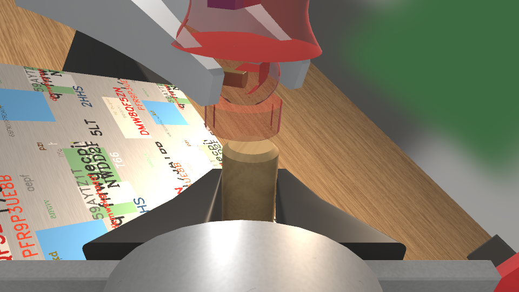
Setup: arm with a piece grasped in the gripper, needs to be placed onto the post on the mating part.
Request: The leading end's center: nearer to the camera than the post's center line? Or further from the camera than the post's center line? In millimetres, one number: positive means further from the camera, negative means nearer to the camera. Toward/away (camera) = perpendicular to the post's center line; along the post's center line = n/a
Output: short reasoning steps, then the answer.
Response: Leading end at x=242, y=126, post at x=250, y=144
Gap along the axis ≈ 4.8 mm
Pushed straight on, it lands at x=242, y=138
Its miss has a component of 5.2 px further from the camera
Scale that way ≈ 1.17 px/mm
Offset = 5.2 / 1.17 = 4.4 mm
Final answer: 4.4
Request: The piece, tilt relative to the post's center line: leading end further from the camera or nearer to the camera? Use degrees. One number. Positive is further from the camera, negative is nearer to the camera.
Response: 2
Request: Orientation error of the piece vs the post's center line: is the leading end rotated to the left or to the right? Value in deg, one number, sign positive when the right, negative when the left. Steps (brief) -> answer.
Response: Leading end at x=242, y=126
30 mm back along its center line: x=247, y=35
If it were straight, that would be at x=245, y=35
The difference has a component of 2.2 px to the right
At about 3.25 px/mm, that's 2.2 / 3.25 = 0.7 mm
Its rear end leans asin(0.7 / 30) = 1° that way, so its leading end points to the left
Final answer: -1
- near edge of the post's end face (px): x=250, y=154
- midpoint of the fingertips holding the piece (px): x=262, y=82
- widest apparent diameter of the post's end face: 45 px
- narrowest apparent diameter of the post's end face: 18 px
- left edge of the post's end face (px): x=228, y=143
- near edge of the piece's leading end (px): x=241, y=141
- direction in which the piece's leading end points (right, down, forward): [-0.07, 0.90, 0.43]
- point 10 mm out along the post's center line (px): x=252, y=116
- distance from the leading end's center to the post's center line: 5.4 mm
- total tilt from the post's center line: 2°
